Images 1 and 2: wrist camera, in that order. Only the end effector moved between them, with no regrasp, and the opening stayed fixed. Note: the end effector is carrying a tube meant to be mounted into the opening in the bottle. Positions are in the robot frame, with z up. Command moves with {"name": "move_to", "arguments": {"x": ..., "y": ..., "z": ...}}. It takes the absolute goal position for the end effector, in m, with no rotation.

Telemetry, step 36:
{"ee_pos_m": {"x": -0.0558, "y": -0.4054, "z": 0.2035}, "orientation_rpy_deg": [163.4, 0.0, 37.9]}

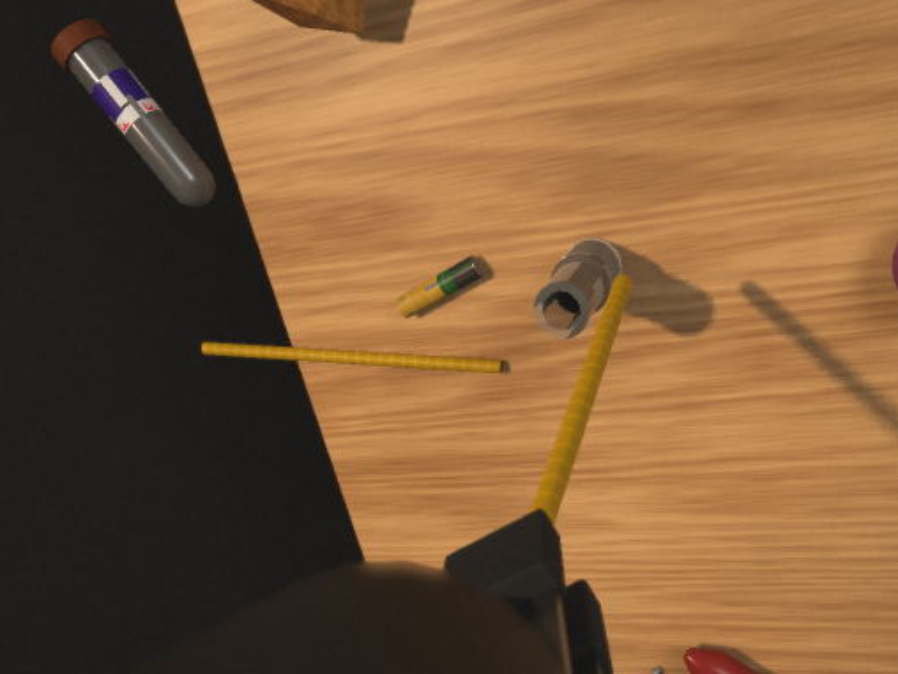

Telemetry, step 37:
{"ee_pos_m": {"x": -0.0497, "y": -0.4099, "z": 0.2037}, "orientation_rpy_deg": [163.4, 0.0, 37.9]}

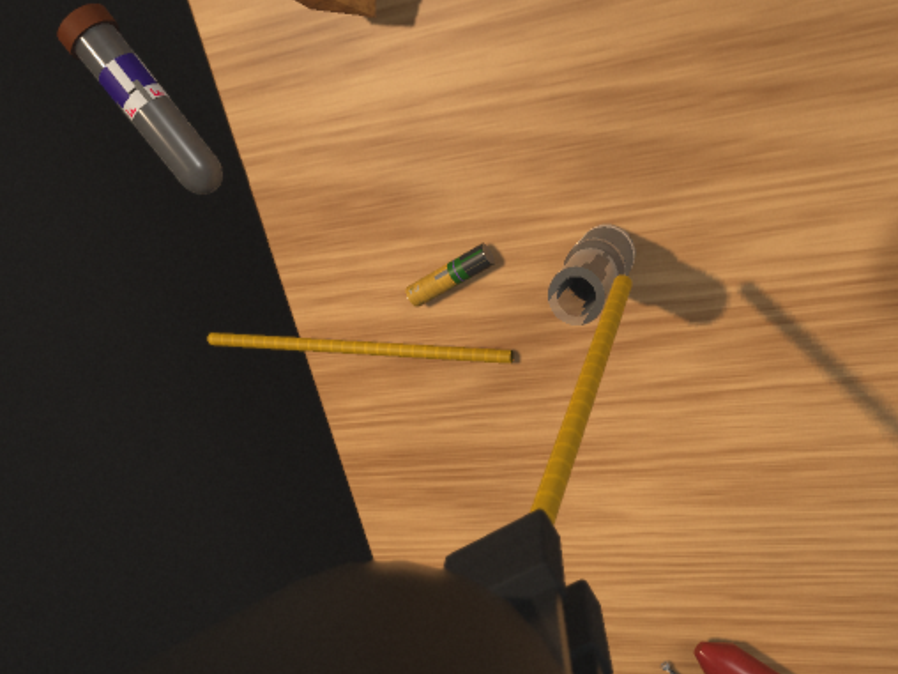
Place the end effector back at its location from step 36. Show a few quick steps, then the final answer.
Now at {"x": -0.0497, "y": -0.4099, "z": 0.2037}
Move by {"x": -0.0061, "y": 0.0045, "z": -0.0002}
x: -0.0497 - 0.0061 = -0.0558
y: -0.4099 + 0.0045 = -0.4054
z: 0.2037 - 0.0002 = 0.2035
Final answer: {"name": "move_to", "arguments": {"x": -0.0558, "y": -0.4054, "z": 0.2035}}
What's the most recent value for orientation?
[163.4, 0.0, 37.9]
